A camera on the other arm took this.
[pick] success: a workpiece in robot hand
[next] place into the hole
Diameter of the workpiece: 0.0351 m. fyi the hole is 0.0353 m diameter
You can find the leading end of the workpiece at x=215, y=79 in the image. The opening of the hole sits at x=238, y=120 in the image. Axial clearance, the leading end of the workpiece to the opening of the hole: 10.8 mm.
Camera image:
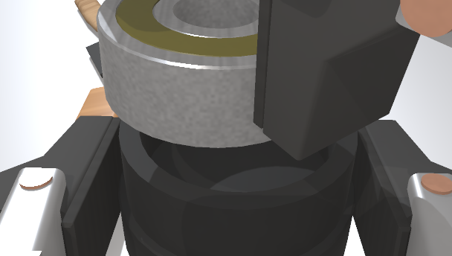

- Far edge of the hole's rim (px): x=237, y=70
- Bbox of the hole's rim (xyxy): [139, 70, 337, 191]
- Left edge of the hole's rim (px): x=140, y=119
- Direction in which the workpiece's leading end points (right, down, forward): [-0.05, 0.86, 0.51]
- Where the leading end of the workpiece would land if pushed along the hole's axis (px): x=216, y=131
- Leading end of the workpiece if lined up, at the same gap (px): x=240, y=69
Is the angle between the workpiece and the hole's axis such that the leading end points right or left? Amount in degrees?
Left, 1°
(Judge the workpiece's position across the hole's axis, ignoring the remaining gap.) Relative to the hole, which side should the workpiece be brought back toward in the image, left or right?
Right
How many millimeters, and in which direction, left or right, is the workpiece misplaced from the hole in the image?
4.0 mm, left
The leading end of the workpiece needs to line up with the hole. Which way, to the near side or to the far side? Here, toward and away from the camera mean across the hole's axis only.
Far side
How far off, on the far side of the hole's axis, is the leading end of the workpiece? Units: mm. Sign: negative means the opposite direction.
-3.3
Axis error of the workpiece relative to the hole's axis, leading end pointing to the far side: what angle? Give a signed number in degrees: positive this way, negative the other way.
-1
